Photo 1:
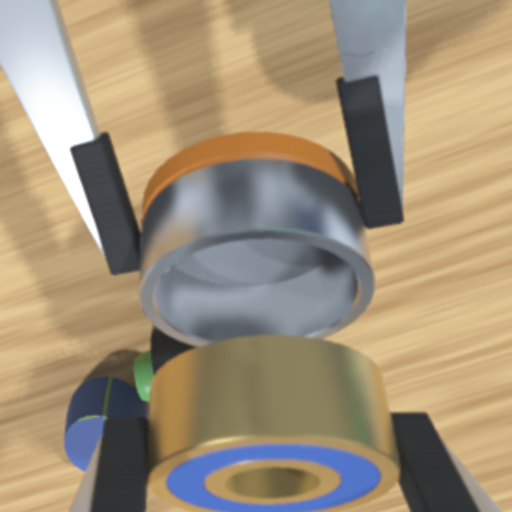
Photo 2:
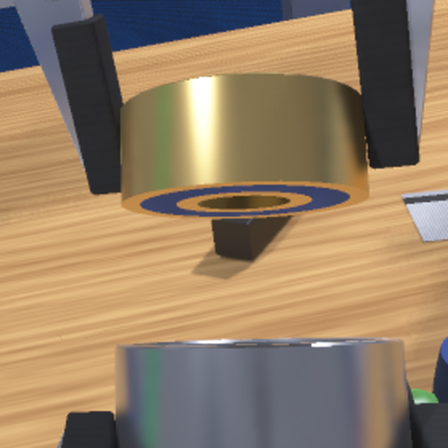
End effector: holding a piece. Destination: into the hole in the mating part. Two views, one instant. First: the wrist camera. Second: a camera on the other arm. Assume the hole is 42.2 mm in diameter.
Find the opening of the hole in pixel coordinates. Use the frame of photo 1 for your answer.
(256, 299)
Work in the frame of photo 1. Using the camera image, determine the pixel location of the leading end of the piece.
(265, 391)
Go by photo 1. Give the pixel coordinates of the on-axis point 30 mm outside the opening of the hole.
(266, 440)
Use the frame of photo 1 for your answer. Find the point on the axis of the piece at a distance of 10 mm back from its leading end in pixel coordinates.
(269, 445)
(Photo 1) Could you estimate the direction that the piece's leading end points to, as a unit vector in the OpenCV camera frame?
[0.01, -0.78, 0.63]
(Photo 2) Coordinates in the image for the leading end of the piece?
(243, 202)
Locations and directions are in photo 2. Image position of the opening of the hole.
(255, 341)
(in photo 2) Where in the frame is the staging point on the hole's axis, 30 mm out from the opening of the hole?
(248, 172)
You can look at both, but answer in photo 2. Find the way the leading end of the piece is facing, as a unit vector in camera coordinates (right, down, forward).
[0.02, 0.98, -0.17]
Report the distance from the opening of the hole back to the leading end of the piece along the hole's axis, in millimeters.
23
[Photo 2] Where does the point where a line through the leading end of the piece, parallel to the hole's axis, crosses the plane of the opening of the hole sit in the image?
(249, 342)
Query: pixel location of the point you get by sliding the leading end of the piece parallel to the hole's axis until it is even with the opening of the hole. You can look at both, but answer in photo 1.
(256, 282)
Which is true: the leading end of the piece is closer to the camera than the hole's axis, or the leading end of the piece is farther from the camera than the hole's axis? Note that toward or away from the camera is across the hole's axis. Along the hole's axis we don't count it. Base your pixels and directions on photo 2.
Closer
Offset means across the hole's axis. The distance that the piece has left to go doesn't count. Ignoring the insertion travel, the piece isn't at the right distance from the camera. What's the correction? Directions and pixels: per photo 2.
Move it farther from the camera.
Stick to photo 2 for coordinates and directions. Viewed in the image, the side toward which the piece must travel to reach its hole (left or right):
Right
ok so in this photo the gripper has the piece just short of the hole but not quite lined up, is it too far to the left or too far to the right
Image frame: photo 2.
too far to the left
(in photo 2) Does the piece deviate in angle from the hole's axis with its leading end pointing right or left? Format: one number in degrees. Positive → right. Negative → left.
0
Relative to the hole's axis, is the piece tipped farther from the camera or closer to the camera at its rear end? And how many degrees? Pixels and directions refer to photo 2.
1° closer
